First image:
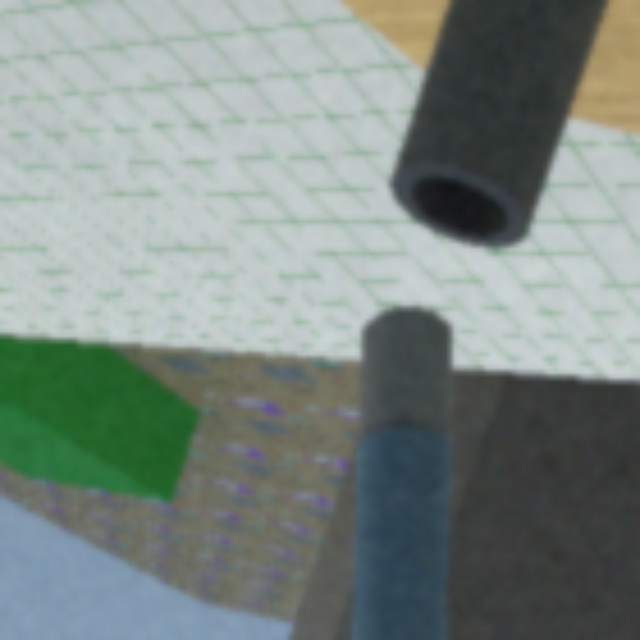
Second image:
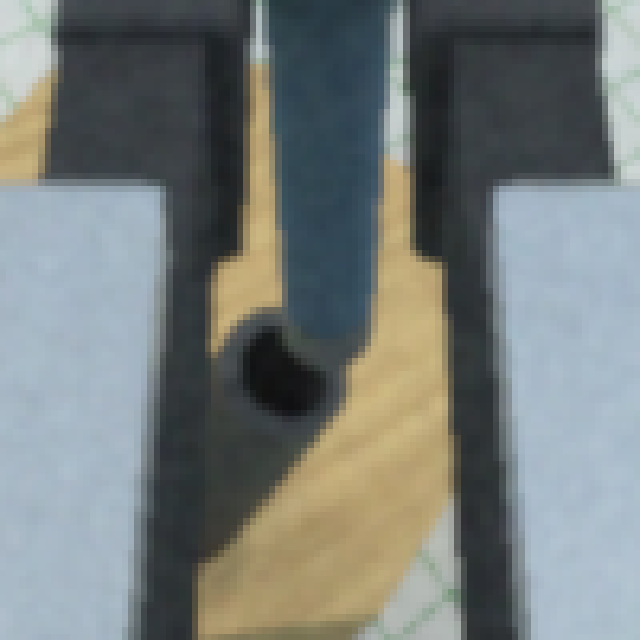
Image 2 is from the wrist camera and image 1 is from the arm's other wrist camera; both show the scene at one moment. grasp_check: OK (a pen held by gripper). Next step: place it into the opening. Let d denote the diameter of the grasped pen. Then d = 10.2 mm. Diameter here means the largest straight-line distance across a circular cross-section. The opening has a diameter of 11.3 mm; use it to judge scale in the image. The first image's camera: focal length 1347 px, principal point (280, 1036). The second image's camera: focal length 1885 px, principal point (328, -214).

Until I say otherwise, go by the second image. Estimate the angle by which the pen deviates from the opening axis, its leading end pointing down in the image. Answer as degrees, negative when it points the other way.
-8

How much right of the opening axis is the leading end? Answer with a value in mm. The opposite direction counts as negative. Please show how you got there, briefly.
Leading end at (328, 327), opening at (284, 370)
Gap along the axis ≈ 13.1 mm
Pushed straight in, it lands at (295, 372)
Its miss has a component of 10.4 px right
Scale that way ≈ 8.19 px/mm
Offset = 10.4 / 8.19 = 1.3 mm
Answer: 1.3

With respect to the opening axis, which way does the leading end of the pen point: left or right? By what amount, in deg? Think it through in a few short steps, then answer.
Leading end at (328, 327)
50 mm back along its center line: (328, 163)
If it were straight, that would be at (490, 110)
The difference has a component of 155.6 px left
At about 10.37 px/mm, that's 155.6 / 10.37 = 15.0 mm
Its back end leans asin(15.0 / 50) = 17° that way, so its leading end points right
Answer: Right, 17°

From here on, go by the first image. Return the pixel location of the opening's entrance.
(459, 207)

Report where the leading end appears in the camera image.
(407, 325)

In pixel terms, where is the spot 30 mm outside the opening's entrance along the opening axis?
(366, 482)

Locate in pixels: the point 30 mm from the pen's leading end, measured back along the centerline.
(399, 599)

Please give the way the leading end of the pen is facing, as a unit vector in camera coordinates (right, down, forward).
[0.03, -1.00, -0.02]

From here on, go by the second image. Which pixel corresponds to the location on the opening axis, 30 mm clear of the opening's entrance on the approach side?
(365, 261)

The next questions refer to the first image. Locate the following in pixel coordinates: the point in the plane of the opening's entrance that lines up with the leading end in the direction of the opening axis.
(448, 203)
